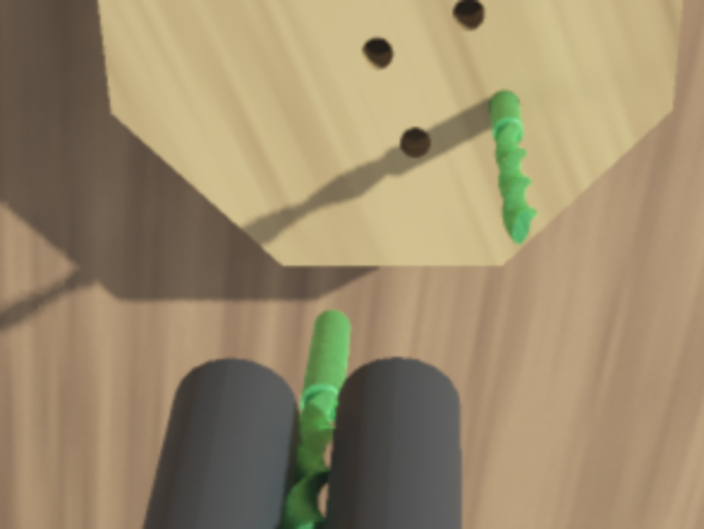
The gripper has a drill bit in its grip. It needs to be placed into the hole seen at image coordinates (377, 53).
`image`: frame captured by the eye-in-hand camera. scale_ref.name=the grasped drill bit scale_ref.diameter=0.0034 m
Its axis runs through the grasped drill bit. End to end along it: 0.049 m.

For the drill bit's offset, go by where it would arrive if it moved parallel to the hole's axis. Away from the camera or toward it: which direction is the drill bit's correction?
Toward the camera.
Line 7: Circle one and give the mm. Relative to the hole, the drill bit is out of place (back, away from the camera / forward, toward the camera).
Back, away from the camera, 13.4 mm
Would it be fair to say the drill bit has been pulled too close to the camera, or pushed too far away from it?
pushed
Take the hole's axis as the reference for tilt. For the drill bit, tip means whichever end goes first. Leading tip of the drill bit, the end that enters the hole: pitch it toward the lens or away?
Toward the lens
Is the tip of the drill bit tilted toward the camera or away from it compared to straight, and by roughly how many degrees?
Away from the camera, 9°
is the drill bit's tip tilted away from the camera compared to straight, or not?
yes
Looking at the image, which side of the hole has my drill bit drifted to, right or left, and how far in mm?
Left, 1.5 mm
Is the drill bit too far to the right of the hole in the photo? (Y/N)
N
